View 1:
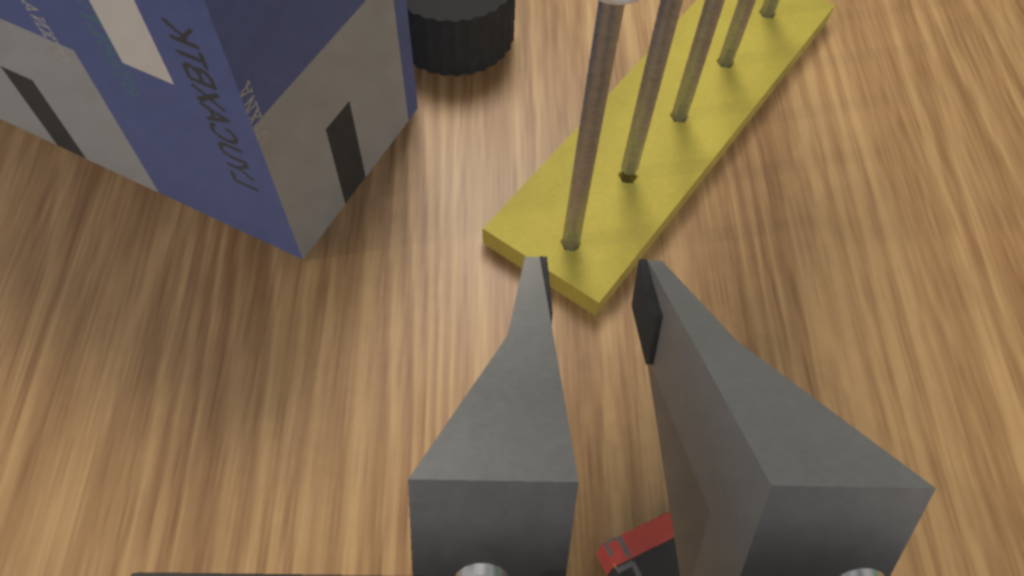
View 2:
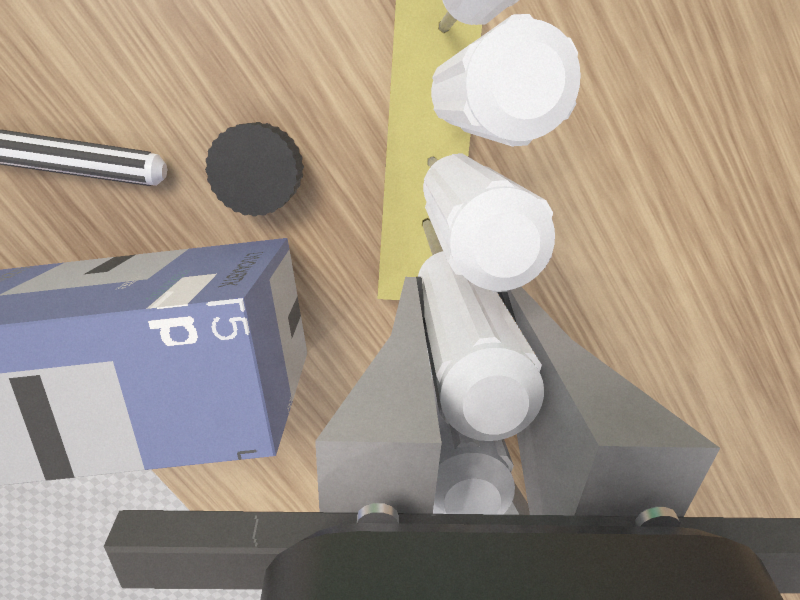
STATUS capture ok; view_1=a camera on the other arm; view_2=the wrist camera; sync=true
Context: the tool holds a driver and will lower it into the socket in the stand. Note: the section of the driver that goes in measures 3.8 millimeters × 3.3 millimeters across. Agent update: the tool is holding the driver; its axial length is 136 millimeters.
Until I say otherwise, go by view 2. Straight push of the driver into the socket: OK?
Yes. It's lined up and straight, so slide it straight in.
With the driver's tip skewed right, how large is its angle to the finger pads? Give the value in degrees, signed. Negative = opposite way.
0.0
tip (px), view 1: (629, 169)
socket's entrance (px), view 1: (627, 175)
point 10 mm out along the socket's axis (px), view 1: (635, 146)
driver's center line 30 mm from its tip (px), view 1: (655, 66)
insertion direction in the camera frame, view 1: [-0.03, 0.50, 0.86]
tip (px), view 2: (427, 224)
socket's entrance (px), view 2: (427, 223)
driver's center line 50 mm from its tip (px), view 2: (440, 258)
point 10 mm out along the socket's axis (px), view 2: (429, 228)
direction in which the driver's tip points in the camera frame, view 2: [-0.03, -0.32, 0.95]
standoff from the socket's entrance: 2.3 mm
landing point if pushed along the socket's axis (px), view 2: (427, 223)
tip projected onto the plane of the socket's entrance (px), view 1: (627, 175)
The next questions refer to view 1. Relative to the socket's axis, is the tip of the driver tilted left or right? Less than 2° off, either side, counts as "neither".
neither
